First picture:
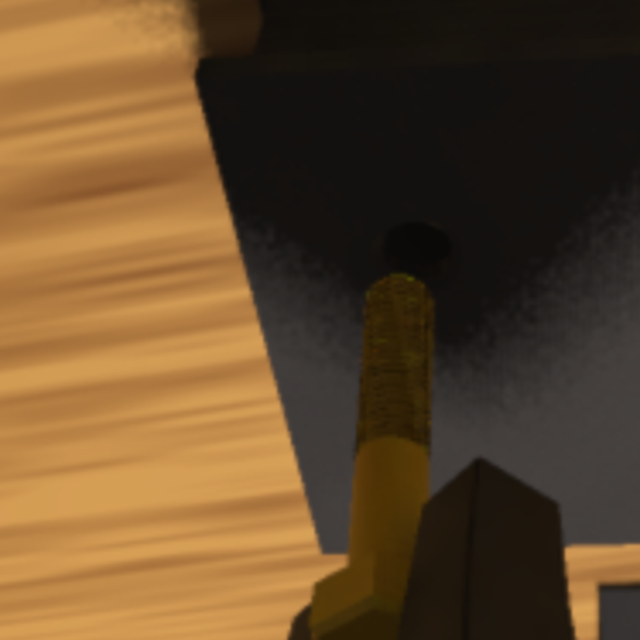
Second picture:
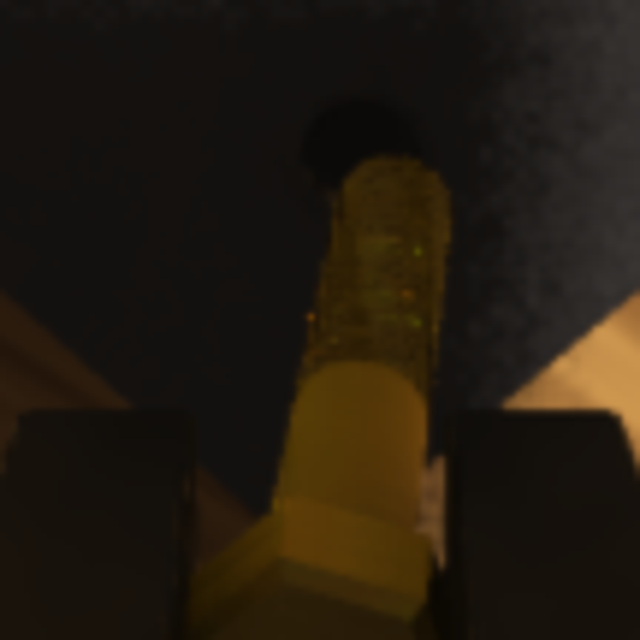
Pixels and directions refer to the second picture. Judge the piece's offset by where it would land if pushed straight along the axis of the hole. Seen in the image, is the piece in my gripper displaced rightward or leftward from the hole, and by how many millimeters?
Rightward, 1.6 mm
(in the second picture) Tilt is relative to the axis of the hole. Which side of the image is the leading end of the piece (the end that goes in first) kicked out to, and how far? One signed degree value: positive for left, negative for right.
-5°
